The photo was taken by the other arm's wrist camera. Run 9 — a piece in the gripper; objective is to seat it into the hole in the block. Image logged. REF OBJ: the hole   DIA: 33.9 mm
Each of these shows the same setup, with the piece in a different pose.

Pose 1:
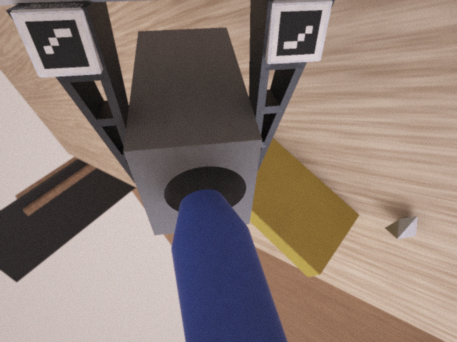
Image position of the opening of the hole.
(205, 193)
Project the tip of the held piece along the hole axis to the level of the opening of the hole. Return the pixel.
(200, 193)
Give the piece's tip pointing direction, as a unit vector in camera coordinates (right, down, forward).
[-0.26, -0.76, 0.59]

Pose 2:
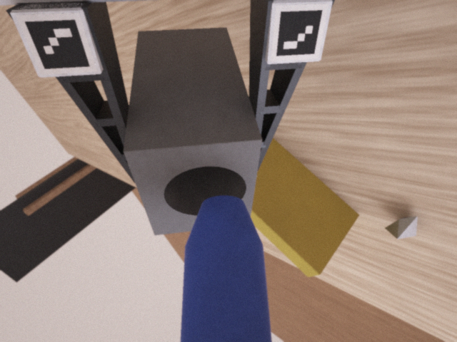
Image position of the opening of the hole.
(205, 193)
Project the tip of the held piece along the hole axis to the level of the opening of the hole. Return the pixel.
(221, 193)
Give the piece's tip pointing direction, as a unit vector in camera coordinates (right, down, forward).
[-0.03, -0.86, 0.52]

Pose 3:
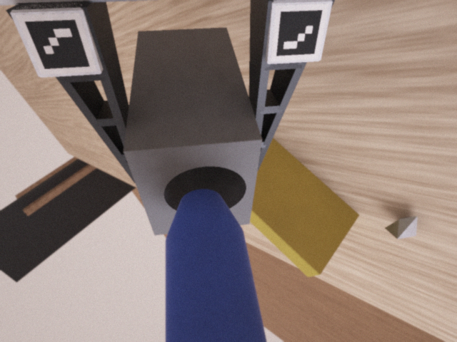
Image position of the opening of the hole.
(205, 193)
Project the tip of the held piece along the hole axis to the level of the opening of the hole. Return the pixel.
(200, 197)
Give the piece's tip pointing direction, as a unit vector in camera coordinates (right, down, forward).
[-0.15, -0.72, 0.68]

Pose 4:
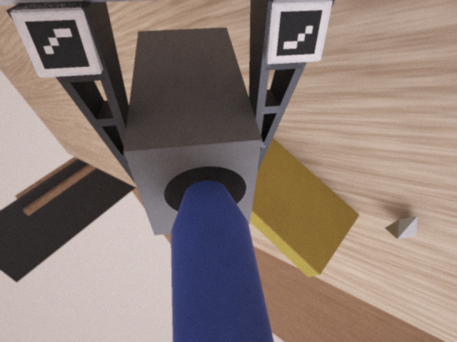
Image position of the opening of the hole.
(205, 193)
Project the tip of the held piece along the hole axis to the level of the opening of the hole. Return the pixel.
(205, 193)
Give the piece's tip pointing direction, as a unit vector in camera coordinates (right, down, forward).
[-0.14, -0.76, 0.64]

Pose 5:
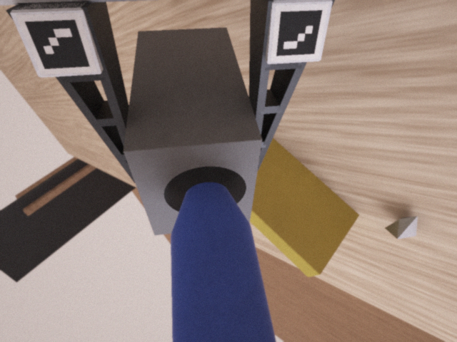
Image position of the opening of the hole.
(205, 193)
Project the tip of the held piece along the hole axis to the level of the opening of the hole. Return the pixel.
(206, 190)
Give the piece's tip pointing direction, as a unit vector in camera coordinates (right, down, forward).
[-0.14, -0.76, 0.64]

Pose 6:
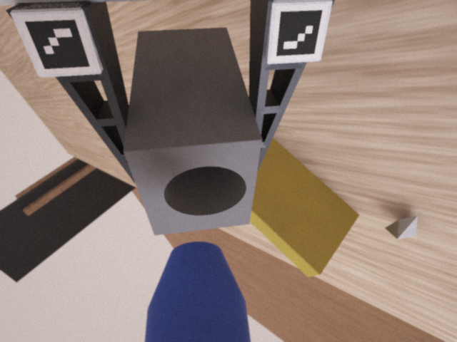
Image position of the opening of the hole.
(205, 193)
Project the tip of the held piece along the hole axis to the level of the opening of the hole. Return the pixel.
(191, 189)
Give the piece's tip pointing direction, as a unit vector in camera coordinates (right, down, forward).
[-0.10, -0.74, 0.67]

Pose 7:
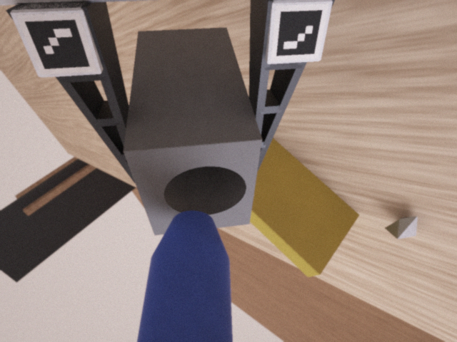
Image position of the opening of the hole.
(205, 193)
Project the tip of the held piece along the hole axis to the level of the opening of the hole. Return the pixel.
(191, 207)
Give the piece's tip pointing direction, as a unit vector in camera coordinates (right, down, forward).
[-0.03, -0.71, 0.70]

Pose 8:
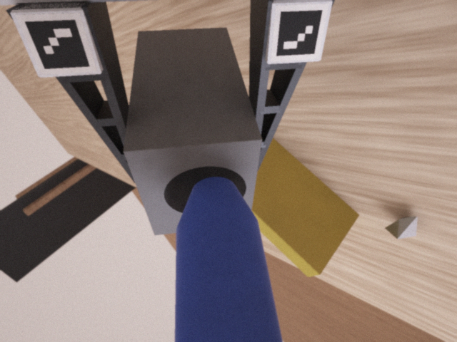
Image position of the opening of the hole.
(205, 193)
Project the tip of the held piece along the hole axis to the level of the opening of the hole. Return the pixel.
(213, 185)
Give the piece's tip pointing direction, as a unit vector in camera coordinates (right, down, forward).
[-0.11, -0.74, 0.66]
